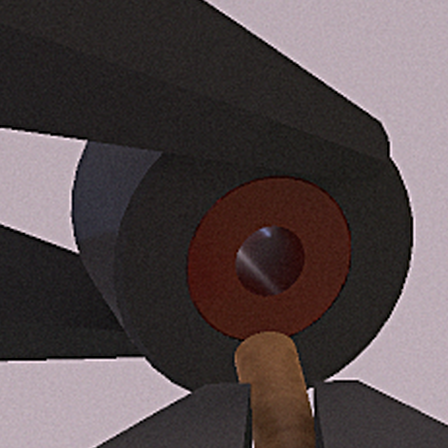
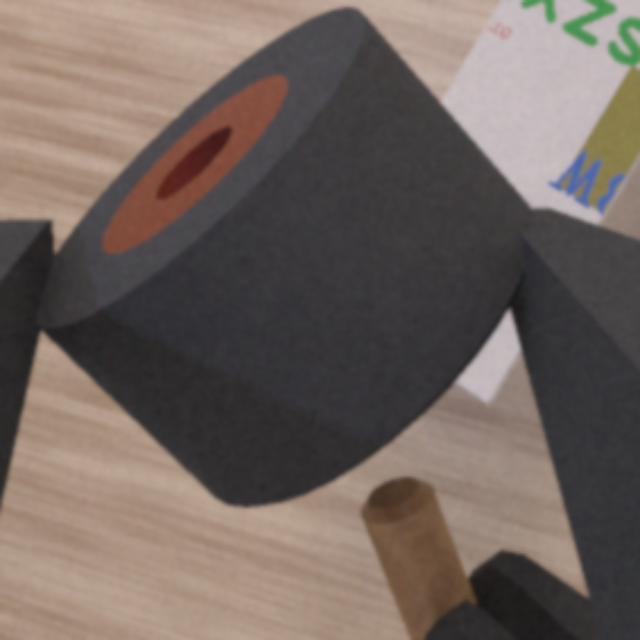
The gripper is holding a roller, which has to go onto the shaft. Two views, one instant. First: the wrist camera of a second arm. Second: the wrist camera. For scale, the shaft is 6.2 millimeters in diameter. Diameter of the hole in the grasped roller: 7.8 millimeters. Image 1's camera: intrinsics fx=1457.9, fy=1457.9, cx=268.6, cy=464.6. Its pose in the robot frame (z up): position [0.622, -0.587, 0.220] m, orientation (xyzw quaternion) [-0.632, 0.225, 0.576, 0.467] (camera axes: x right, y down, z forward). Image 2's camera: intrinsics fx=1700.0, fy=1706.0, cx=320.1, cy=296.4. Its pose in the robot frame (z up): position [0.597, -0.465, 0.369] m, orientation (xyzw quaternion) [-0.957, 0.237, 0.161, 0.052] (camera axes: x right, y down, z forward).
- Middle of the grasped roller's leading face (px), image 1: x=270, y=261
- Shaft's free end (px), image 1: x=263, y=348
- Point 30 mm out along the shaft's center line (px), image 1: x=219, y=167
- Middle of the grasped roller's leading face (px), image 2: x=370, y=348
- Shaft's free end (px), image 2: x=393, y=492
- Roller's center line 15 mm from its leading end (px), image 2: x=242, y=214
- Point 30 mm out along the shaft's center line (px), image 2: x=263, y=153
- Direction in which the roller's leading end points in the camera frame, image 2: [0.65, 0.68, 0.33]
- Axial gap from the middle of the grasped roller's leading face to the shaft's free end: 11.6 mm
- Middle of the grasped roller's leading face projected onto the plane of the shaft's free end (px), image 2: x=416, y=472
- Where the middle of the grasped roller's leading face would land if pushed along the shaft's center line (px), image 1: x=290, y=337

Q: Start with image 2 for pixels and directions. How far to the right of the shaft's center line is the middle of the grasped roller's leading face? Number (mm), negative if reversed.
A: +2.3

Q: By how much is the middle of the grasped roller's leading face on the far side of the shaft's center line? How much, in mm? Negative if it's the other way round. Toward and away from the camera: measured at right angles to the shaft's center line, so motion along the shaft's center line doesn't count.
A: +1.8

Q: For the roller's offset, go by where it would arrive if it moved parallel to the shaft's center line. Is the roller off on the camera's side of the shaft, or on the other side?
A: the other side

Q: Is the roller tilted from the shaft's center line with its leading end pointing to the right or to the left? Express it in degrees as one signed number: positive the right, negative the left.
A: +21

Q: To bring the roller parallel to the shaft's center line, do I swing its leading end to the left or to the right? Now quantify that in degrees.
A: 21° left

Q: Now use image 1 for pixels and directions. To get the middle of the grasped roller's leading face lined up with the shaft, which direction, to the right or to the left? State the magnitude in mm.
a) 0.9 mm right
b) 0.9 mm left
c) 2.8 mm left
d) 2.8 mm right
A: c

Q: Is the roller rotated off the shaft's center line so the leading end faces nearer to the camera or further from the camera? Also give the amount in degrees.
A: 17° nearer
